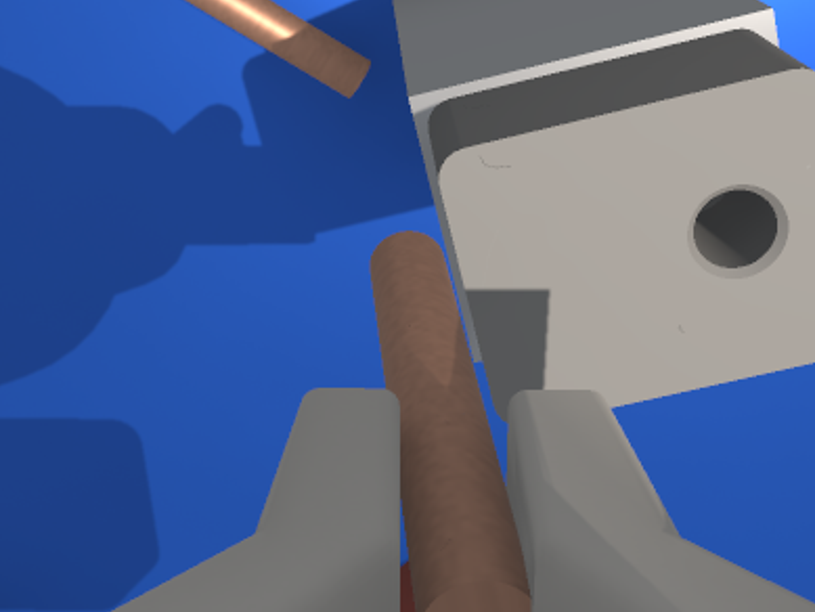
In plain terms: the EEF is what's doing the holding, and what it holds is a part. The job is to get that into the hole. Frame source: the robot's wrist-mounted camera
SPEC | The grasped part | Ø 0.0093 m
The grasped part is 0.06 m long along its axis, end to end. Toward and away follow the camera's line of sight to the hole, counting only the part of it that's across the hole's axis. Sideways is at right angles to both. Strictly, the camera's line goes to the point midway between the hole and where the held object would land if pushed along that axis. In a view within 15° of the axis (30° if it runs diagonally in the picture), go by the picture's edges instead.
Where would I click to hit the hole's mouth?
(738,232)

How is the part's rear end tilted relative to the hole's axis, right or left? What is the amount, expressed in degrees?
right, 1°

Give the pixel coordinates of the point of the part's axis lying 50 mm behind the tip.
(461,538)

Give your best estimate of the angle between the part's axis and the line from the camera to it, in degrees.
28°

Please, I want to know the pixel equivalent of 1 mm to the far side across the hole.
7.3

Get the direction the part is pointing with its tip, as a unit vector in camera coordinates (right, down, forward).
[-0.05, -0.36, 0.93]

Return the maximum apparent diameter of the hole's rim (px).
86 px

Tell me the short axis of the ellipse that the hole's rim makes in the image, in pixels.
76 px

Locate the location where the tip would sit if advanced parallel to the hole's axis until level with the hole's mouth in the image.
(406,255)

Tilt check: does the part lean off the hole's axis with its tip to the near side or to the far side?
near side

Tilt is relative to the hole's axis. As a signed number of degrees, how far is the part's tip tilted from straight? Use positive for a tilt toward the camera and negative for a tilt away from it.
+5°

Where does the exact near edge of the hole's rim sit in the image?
(723,196)

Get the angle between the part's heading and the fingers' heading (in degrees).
8°

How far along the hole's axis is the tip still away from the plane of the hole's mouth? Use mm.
3.2 mm
